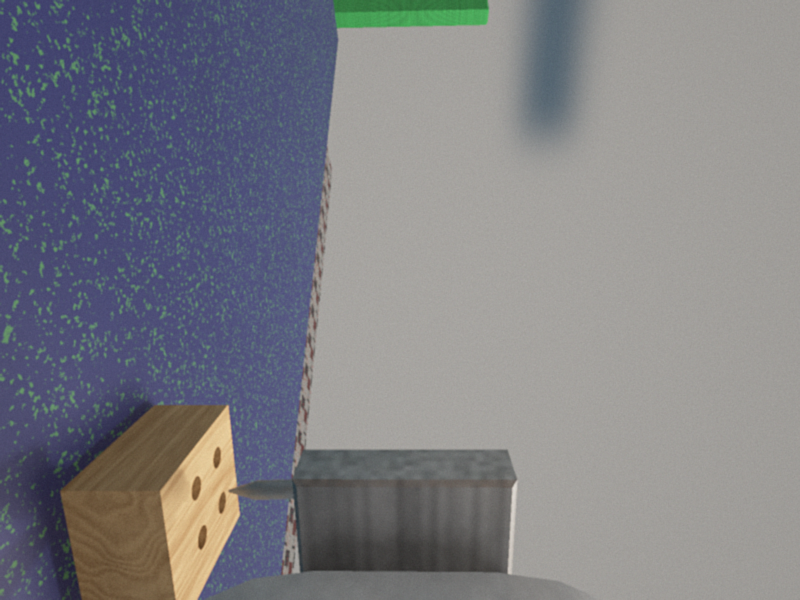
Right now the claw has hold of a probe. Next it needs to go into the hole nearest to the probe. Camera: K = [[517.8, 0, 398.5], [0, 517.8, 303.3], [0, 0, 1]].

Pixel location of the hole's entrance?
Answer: [196, 488]

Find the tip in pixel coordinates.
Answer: [228, 490]

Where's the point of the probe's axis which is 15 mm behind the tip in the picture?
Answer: [280, 489]

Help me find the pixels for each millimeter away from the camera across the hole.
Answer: 1.3

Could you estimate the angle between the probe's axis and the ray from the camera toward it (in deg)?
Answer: 72 deg

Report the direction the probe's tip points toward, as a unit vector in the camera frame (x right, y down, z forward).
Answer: [-1.00, 0.03, 0.01]

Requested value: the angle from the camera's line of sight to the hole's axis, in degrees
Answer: 68 deg

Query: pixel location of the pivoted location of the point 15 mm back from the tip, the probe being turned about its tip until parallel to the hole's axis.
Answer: [280, 491]

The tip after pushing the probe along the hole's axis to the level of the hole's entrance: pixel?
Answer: [193, 490]

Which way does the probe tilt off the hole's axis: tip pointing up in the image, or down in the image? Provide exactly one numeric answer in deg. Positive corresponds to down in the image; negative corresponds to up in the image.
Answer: 2

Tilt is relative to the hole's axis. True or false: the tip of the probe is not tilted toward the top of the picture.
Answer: True

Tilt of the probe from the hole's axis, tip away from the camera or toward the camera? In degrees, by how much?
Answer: 0 deg

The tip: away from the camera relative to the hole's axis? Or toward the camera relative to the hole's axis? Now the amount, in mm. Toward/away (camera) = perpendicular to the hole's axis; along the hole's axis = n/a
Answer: Toward, 2 mm

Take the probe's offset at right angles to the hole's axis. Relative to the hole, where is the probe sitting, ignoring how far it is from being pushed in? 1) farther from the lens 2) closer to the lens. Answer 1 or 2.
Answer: 2
